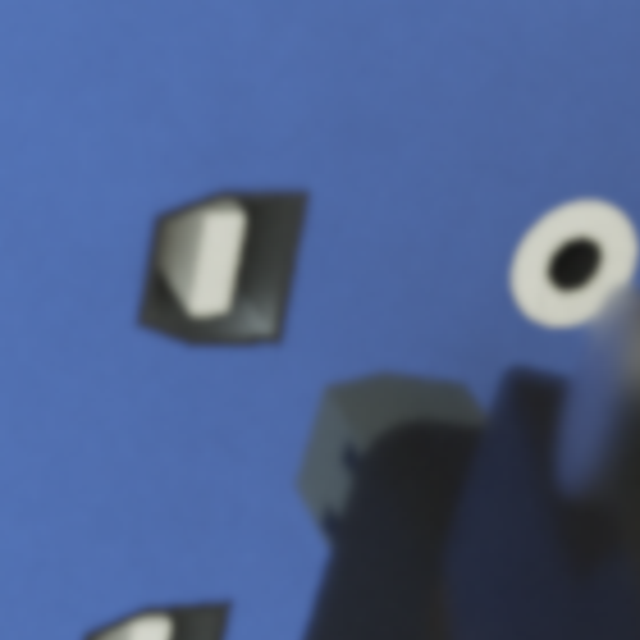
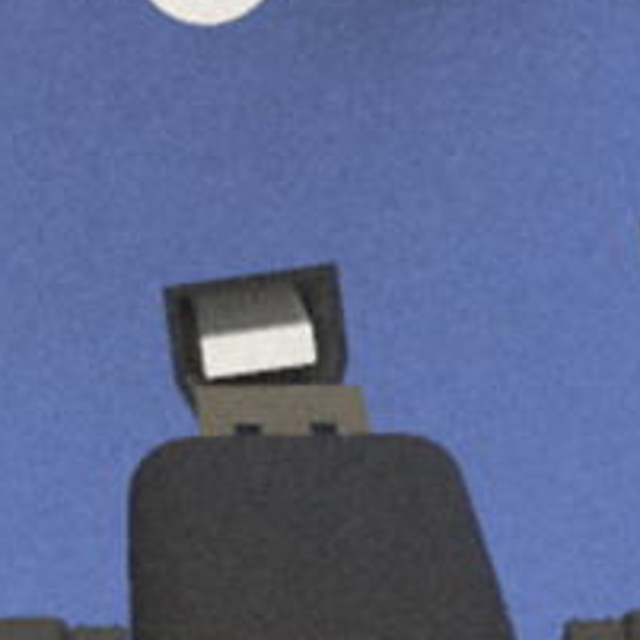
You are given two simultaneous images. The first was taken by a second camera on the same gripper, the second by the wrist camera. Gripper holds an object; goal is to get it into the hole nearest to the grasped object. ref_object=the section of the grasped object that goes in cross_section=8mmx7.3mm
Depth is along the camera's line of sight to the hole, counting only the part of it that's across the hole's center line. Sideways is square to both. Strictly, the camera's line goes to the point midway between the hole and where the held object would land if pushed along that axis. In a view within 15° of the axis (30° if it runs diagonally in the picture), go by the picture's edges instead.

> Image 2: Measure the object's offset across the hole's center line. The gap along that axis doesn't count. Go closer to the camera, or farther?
Farther.
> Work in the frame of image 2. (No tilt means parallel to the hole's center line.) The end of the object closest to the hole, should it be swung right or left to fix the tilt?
It should be swung left.
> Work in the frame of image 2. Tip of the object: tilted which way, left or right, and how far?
4° to the right
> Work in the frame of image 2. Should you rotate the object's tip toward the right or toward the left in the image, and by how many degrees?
Toward the left, 4°
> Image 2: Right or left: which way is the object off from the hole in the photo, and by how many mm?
Left, 0.8 mm
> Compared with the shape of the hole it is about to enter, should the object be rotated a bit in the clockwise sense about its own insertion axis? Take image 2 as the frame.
No
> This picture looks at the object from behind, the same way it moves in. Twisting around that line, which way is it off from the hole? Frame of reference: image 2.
Clockwise.
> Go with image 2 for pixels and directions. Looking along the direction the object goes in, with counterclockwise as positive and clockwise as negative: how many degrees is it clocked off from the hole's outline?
-7°
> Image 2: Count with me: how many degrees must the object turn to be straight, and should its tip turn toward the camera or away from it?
6 degrees, away from the camera.
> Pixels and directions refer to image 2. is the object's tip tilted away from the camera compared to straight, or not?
no
